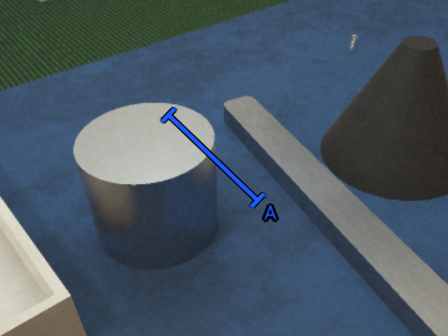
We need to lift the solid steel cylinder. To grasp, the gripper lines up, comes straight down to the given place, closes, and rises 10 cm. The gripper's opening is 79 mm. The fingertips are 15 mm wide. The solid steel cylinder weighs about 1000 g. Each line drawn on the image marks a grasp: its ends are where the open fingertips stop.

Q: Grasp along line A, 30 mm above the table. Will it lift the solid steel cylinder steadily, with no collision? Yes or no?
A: No
